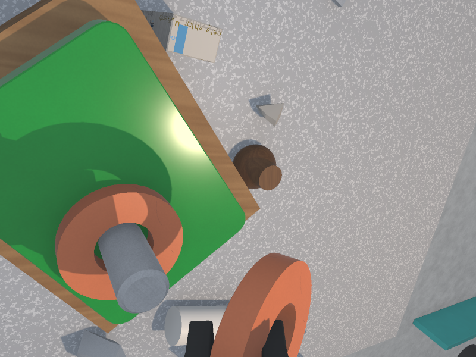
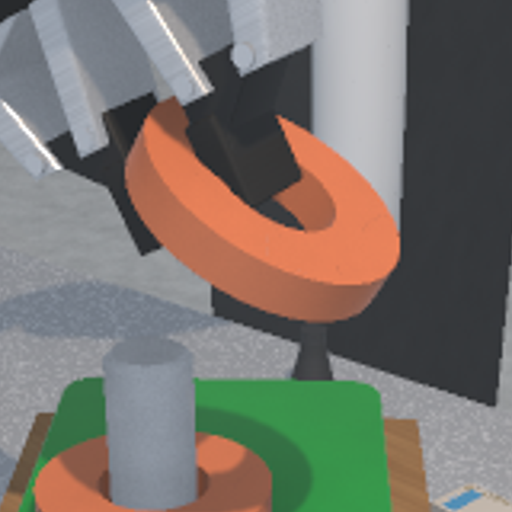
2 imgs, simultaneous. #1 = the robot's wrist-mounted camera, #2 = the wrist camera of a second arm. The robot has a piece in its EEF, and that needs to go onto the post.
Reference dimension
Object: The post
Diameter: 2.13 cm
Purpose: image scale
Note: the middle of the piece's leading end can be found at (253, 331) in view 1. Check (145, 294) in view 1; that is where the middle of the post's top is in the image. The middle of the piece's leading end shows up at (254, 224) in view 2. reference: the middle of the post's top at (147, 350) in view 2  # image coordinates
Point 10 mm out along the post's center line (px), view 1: (152, 311)
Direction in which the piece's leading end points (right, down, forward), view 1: [-0.85, -0.19, 0.49]
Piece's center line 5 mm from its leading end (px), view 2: (265, 205)
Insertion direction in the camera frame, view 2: [0.00, 0.86, 0.52]
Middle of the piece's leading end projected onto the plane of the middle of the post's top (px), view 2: (254, 379)
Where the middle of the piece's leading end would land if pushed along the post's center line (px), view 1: (212, 274)

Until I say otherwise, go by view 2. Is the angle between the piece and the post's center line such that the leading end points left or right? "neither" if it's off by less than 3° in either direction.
Left

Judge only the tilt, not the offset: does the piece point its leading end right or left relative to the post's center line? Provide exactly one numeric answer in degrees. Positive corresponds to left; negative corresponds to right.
25.8

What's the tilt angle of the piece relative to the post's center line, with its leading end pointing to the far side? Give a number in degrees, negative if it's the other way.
15.7

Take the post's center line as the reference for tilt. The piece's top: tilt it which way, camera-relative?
Away from the camera.

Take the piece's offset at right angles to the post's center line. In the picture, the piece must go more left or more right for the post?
More left

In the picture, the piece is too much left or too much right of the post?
Too much right

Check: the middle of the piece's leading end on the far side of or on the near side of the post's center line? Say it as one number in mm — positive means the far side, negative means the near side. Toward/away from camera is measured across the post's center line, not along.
-17.3
